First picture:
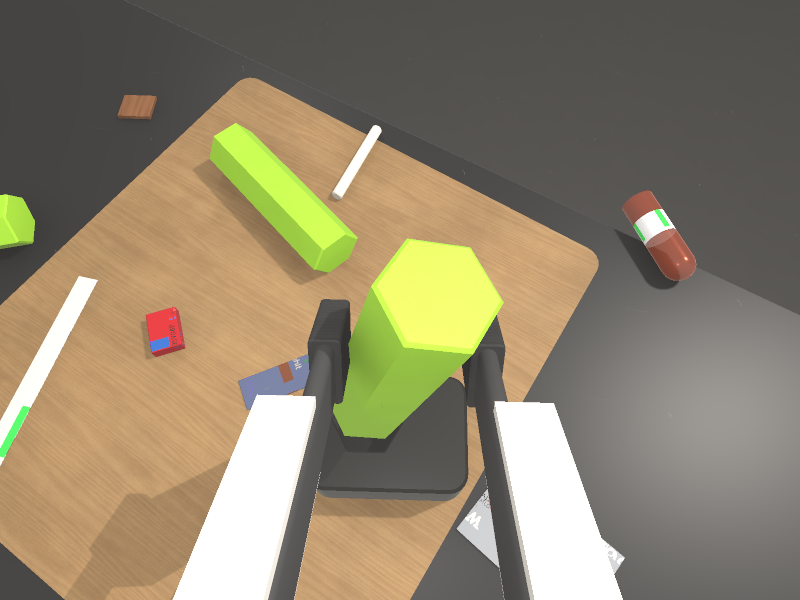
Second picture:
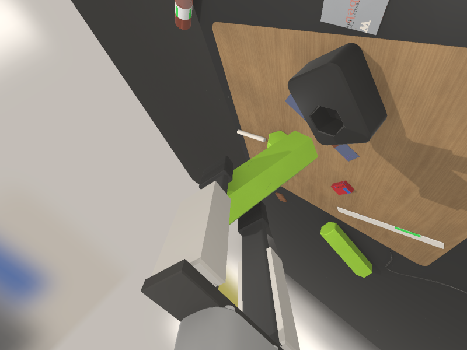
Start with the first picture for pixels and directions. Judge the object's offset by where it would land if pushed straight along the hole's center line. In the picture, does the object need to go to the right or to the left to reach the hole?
It needs to go to the left.

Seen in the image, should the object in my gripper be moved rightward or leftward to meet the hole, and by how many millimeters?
Leftward, 2.0 mm

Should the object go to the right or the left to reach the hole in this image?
The left

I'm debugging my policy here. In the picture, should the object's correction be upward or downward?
Upward

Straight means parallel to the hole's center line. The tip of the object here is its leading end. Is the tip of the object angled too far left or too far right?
Too far left
